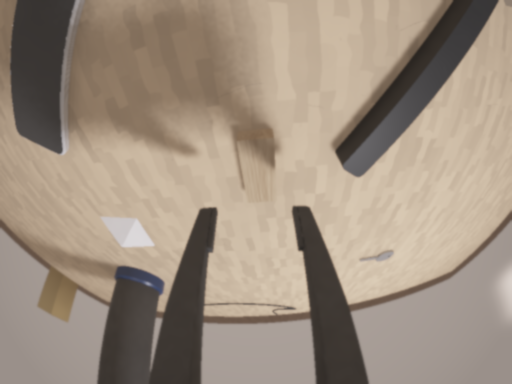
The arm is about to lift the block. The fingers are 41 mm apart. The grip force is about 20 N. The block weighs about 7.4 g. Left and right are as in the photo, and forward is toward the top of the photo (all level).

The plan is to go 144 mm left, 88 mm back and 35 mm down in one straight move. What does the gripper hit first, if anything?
The pyramid
